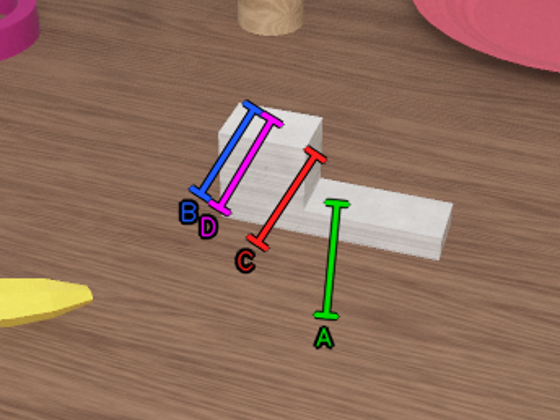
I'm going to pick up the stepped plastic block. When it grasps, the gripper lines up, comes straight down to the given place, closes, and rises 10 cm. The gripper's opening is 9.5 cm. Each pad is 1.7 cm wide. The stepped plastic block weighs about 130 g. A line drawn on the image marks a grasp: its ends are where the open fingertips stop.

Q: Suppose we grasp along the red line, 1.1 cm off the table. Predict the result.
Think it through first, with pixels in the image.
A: Open fingertips: [257, 242] and [315, 154]
Way in: clear.
The fingers overlap it by 4.7 cm from their tips.
Width at the pads: 3.4 cm
Once gripped, the pads press on it head-on.
Weight: about 130 g
Center of mass: [303, 183], 0.9 cm horizontally from the middle of where it's gripped
The pads can hold that.
Answer: It's held firmly, and lifts cleanly.
